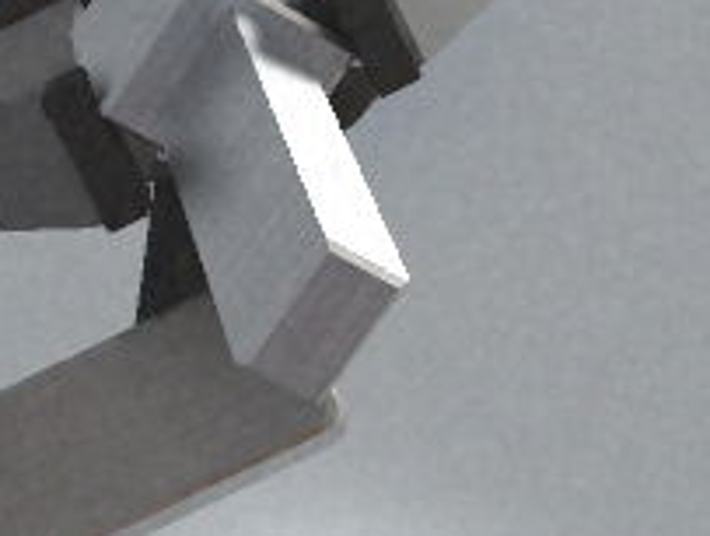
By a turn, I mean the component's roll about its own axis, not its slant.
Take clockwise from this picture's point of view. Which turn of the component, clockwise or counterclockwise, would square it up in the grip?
clockwise
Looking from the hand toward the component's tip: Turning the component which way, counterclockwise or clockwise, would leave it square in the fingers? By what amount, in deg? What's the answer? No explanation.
31 degrees counterclockwise
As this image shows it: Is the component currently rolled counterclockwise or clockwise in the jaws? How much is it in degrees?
31 degrees counterclockwise
